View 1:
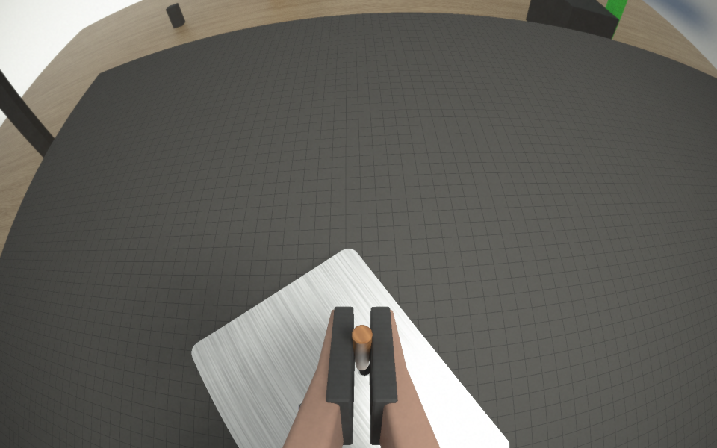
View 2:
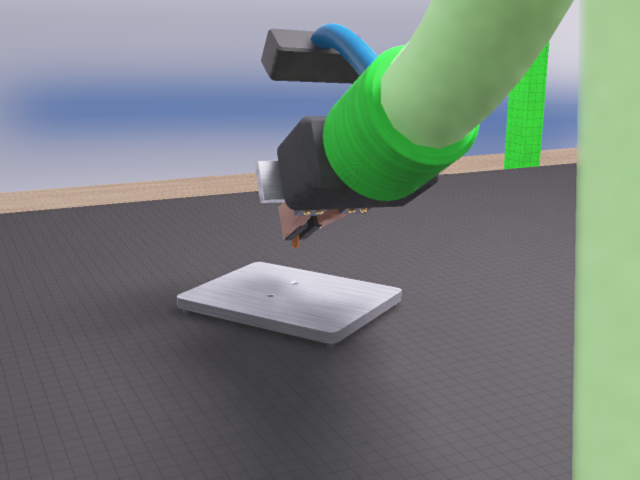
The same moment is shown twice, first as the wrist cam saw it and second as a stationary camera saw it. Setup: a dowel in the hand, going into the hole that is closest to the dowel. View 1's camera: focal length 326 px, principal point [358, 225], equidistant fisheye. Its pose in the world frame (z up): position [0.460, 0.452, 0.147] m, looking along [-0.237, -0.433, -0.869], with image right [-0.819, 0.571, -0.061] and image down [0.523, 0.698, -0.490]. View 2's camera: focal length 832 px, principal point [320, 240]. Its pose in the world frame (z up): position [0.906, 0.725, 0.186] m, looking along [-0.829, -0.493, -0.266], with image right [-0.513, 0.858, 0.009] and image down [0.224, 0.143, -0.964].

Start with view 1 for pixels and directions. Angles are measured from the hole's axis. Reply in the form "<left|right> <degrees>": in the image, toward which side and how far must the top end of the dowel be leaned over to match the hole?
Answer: left 3
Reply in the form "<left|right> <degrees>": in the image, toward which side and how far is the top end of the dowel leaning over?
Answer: right 3
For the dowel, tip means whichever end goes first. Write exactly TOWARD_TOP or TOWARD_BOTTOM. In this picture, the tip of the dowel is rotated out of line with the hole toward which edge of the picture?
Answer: TOWARD_BOTTOM
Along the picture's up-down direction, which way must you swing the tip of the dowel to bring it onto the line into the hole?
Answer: Upward
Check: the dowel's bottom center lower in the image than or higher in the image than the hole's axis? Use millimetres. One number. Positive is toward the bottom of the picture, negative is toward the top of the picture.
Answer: 0.0
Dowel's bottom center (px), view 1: [361, 363]
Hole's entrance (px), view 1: [364, 369]
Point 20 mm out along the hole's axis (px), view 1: [362, 365]
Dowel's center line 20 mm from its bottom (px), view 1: [362, 351]
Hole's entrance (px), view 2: [295, 283]
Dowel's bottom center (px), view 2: [295, 247]
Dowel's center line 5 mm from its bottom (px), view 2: [295, 240]
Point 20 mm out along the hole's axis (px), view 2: [295, 254]
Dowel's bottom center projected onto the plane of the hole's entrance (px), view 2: [295, 283]
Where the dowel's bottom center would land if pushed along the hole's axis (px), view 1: [365, 369]
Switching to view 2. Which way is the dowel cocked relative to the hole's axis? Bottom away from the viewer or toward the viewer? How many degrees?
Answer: 6 degrees toward
